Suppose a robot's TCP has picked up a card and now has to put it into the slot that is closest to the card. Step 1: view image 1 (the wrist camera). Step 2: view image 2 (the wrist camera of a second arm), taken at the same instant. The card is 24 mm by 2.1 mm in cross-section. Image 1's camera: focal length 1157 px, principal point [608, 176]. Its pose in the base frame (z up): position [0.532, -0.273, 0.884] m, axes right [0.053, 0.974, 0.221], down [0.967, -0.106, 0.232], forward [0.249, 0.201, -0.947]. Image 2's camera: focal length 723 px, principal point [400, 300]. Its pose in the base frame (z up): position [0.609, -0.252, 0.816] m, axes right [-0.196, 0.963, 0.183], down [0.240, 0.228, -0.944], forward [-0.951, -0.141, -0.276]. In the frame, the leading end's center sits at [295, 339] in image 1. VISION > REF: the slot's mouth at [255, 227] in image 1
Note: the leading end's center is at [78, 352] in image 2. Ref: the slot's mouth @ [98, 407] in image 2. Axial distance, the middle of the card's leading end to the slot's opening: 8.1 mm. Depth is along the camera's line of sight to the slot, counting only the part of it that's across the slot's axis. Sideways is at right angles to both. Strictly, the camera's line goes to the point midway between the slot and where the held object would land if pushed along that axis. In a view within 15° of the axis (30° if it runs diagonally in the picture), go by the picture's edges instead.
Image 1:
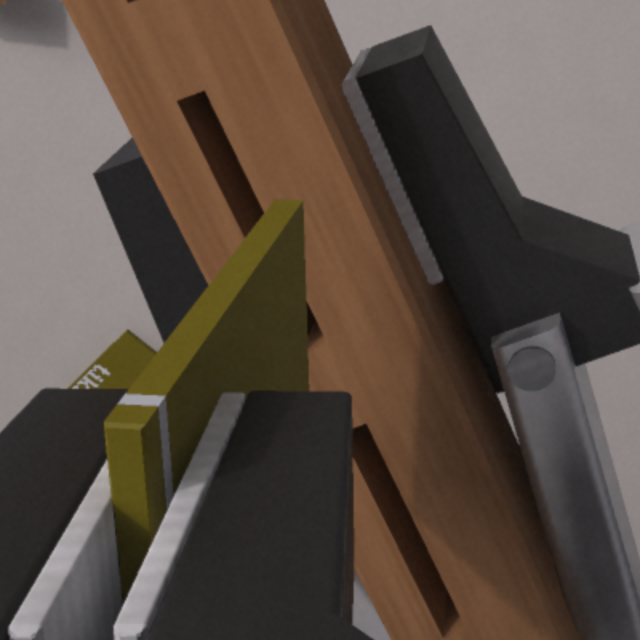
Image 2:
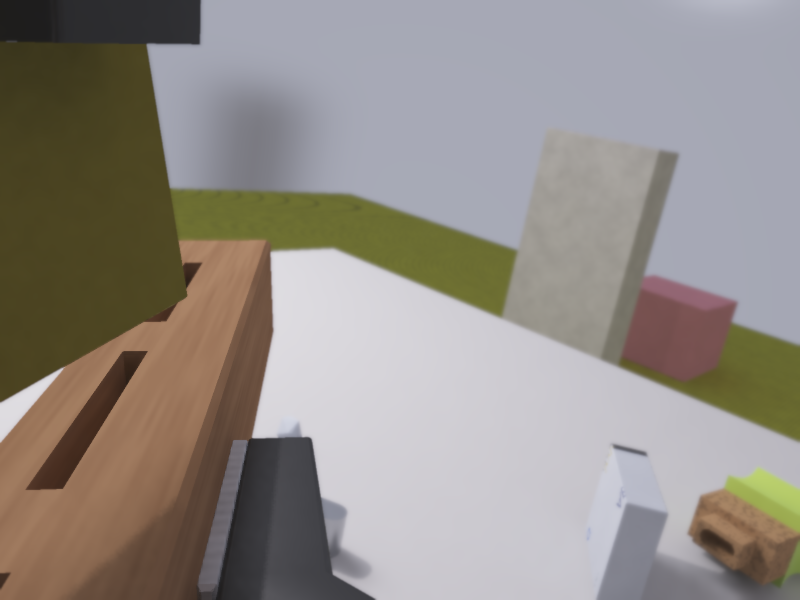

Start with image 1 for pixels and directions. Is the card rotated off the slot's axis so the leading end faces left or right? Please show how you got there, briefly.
Leading end at [295, 339]
10 mm back along its center line: [259, 405]
If it were straight, that would be at [269, 402]
The difference has a component of 8.0 px left
At about 14.27 px/mm, that's 8.0 / 14.27 = 0.6 mm
Its tail end leans asin(0.6 / 10) = 3° that way, so its leading end points right
So: Right
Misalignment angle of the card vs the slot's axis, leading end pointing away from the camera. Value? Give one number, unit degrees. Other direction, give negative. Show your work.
If it were straight, the card would be seen about 28° from end-on
It's seen about 31° from end-on
Its tail end leans 31 - 28 = 3° away from the camera, so its leading end points towards the camera
So: -3
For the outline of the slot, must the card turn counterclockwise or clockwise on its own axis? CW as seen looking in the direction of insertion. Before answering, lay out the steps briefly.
Across its leading end, its midline runs from [281, 338] to [308, 340]
Matched to the slot, that would run from [283, 343] to [307, 335]
So it's rolled about 23° clockwise
So: Counterclockwise
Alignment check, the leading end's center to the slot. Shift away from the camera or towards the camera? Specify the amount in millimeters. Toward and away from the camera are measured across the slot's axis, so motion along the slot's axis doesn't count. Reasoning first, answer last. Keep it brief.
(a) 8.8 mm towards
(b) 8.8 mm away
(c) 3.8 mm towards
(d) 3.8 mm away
Image 1: leading end at [295, 339], slot at [255, 227]
Image 2: leading end at [78, 352], slot at [98, 407]
Let g be the gap along the axis, d the offset away from image 1's camera, and s the offset to the right in image 1
s ≈ 6.8 mm
In image 1 it looks 6.2 mm out along the axis: 0.41 g + 0.91 d - 0.08 s = 6.2
In image 2 it looks 4.0 mm out along the axis: 0.9 g - 0.17 d - 0.39 s = 4.0
Solving: g = 8.1 mm, d = 3.8 mm
So: c
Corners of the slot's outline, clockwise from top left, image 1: [176, 100], [204, 90], [328, 344], [301, 353]
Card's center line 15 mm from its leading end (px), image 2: [31, 135]
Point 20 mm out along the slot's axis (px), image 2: [68, 166]
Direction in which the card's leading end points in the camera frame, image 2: [0.06, 0.95, 0.32]
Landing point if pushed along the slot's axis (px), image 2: [91, 453]
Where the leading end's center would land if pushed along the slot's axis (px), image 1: [312, 297]
